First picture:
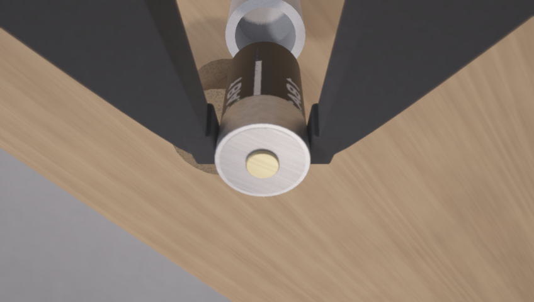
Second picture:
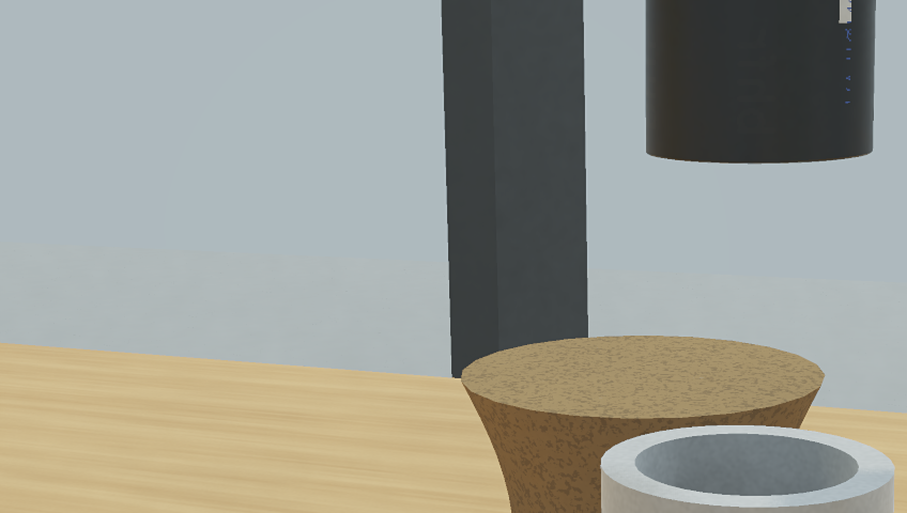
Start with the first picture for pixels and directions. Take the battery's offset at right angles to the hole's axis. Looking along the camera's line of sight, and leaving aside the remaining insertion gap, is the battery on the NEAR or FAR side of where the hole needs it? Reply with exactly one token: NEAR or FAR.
NEAR
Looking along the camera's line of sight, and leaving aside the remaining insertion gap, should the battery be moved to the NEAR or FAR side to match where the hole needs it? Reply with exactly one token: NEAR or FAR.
FAR
